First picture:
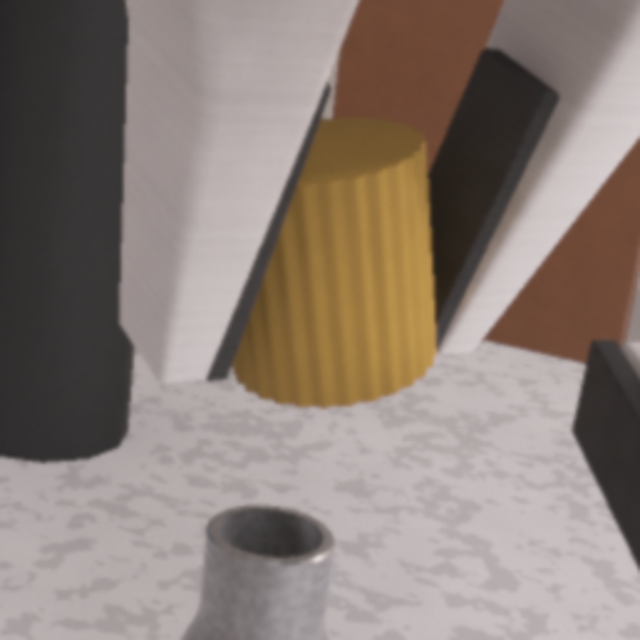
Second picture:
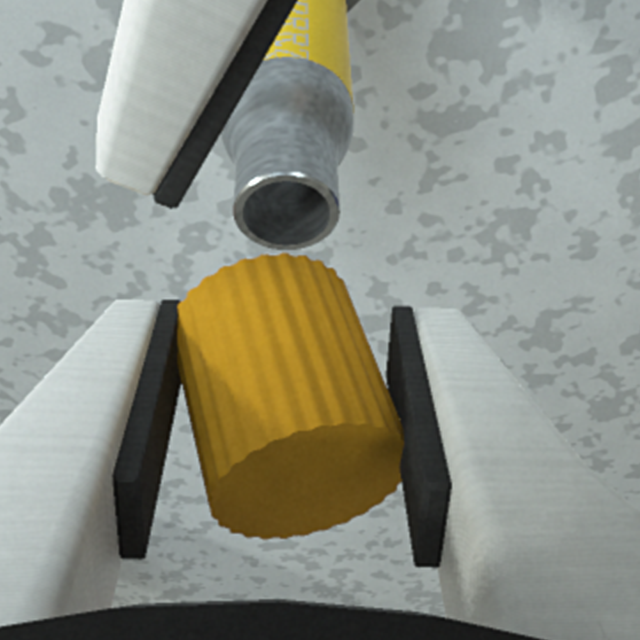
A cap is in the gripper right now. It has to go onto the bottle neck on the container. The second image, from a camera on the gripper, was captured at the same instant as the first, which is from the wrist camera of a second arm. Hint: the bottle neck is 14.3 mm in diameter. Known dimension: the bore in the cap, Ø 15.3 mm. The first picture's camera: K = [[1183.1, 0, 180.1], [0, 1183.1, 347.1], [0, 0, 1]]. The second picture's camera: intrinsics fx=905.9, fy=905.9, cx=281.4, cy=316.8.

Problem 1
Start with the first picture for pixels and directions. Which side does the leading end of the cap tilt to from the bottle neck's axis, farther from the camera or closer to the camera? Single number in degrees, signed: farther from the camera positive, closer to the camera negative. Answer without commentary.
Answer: +10
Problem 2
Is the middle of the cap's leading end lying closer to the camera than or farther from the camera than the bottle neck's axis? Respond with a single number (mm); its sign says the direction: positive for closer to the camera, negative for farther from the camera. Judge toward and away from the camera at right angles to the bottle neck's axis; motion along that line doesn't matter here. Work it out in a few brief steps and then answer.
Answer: The first picture: leading end at [332, 358], bottle neck at [270, 532]
The second picture: leading end at [260, 318], bottle neck at [286, 214]
Let g be the gap along the axis, d the offset away from the first picture's camera, and s the offset to the right in the first picture
s ≈ 4.5 mm
In the first picture it looks 18.5 mm out along the axis: 0.9 g + 0.45 d - 0.01 s = 18.5
In the second picture it looks -2.9 mm across the axis (right is positive): -0.62 d - 0.78 s = -2.9
Solving: g = 21.1 mm, d = -1.0 mm
Answer: +1.0
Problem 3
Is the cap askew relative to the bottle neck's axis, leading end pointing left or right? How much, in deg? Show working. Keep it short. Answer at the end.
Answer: Leading end at [332, 358]
20 mm back along its center line: [315, 174]
If it were straight, that would be at [356, 166]
The difference has a component of 39.3 px left
At about 10.32 px/mm, that's 39.3 / 10.32 = 3.8 mm
Its back end leans asin(3.8 / 20) = 11° that way, so its leading end points right
Answer: right, 11°
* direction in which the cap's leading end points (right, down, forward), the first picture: [0.14, 0.89, 0.43]
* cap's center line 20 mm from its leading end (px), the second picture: [306, 464]
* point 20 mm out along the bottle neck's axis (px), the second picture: [285, 330]
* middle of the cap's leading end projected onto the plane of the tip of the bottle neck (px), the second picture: [264, 194]
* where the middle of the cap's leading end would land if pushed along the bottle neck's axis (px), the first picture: [310, 541]
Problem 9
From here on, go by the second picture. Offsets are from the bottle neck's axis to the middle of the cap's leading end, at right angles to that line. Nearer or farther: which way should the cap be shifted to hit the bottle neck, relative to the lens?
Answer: Farther
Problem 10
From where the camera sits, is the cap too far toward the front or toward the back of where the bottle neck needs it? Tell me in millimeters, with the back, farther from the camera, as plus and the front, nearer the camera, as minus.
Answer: -3.5 mm
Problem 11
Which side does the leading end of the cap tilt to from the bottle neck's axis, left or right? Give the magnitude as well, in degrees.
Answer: left, 14°
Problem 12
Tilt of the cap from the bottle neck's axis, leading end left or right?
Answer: left
